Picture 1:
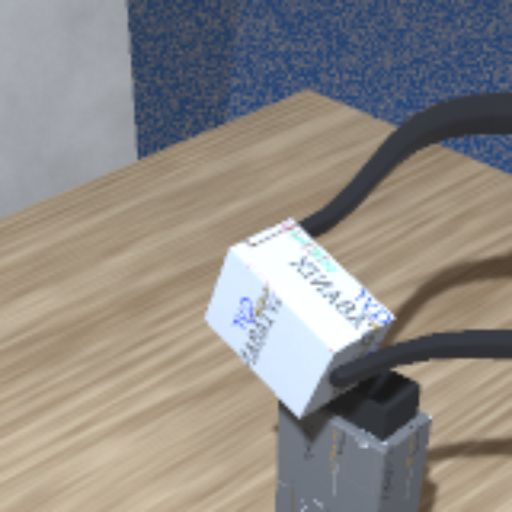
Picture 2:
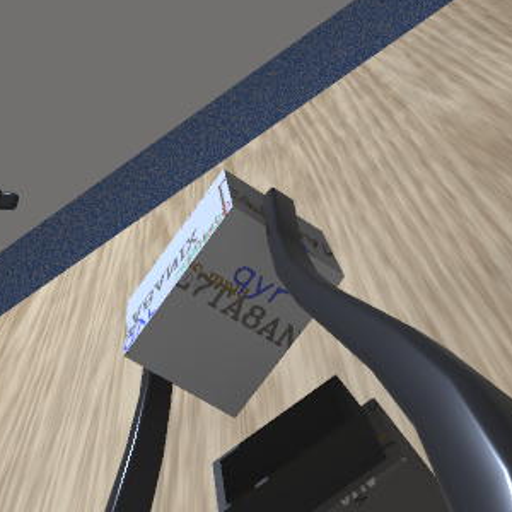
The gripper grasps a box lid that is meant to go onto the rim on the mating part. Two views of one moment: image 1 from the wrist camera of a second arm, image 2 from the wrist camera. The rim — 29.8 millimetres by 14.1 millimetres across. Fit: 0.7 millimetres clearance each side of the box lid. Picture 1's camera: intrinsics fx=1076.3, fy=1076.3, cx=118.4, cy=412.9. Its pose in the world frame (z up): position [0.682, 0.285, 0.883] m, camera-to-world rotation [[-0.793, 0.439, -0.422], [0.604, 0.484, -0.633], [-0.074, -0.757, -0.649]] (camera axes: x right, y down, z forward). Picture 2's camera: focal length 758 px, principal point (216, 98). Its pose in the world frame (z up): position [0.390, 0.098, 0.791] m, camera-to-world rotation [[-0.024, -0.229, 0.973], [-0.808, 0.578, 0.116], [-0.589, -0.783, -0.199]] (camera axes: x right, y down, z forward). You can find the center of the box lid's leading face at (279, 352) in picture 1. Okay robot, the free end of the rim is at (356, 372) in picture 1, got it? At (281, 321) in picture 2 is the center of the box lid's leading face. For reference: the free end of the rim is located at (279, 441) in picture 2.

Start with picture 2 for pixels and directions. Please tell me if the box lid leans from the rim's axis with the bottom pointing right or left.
right
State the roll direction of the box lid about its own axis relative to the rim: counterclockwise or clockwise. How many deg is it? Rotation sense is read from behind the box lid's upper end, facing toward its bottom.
3 degrees clockwise
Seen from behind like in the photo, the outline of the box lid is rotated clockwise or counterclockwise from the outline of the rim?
clockwise
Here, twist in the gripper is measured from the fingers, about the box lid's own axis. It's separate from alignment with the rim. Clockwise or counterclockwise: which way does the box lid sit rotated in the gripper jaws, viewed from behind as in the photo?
Counterclockwise
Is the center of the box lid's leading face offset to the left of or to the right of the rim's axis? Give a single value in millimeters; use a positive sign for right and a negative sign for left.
+15
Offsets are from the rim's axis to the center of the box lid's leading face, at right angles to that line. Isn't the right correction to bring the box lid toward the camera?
Yes
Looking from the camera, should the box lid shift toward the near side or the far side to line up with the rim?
Near side
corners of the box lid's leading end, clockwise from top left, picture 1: (203, 319), (261, 290), (356, 385), (299, 420)
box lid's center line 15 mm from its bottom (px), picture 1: (297, 313)
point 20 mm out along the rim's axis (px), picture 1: (362, 308)
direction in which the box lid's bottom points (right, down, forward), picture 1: [-0.17, 0.58, 0.80]
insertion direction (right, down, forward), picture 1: [0.07, 0.76, 0.65]
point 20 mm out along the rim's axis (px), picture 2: (216, 364)
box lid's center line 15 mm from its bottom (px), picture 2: (221, 285)
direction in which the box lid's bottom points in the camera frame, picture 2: [0.82, 0.54, 0.20]
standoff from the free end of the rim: 10 mm
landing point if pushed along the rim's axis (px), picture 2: (310, 357)
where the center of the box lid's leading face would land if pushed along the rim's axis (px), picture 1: (278, 384)
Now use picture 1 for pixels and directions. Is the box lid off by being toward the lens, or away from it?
Toward the lens, 7 mm.
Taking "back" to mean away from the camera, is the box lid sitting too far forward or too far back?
too far forward
